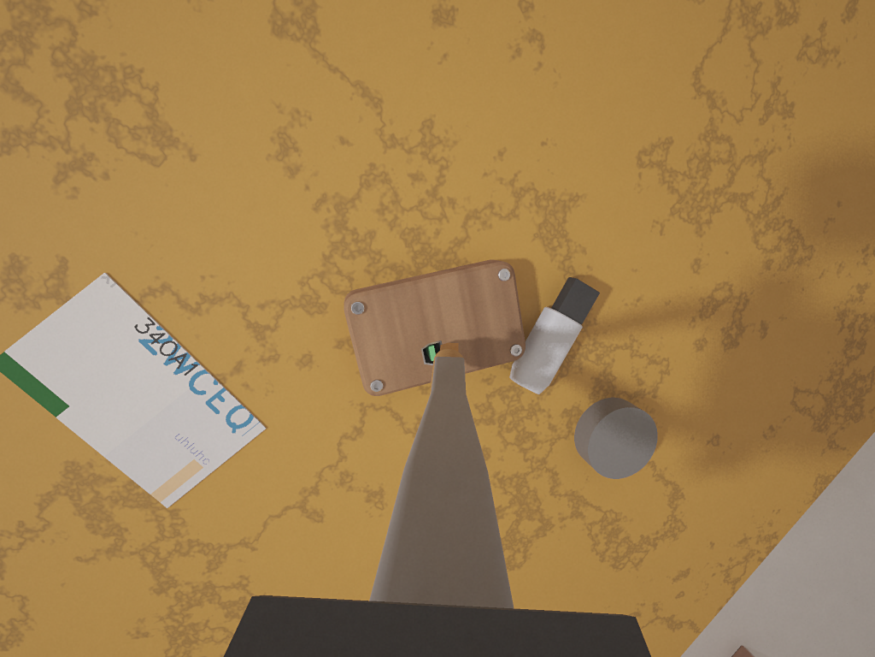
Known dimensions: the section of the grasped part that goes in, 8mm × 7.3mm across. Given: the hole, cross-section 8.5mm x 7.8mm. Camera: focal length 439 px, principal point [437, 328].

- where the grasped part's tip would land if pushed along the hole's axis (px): [447, 349]
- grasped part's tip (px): [449, 351]
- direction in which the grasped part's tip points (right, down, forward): [0.04, -0.36, 0.93]

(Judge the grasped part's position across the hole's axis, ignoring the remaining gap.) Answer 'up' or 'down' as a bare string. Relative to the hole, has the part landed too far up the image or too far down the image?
up

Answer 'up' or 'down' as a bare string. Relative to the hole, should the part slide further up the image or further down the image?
down
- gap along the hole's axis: 3.4 mm

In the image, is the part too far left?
No

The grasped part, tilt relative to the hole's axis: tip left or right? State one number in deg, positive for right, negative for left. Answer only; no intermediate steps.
14

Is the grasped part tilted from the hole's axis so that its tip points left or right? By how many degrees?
14 deg right
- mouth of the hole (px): [433, 353]

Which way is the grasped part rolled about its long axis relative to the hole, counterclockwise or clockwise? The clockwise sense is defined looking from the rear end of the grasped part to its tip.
clockwise

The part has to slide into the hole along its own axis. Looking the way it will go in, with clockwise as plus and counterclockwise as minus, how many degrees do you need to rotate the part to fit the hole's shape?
-12°
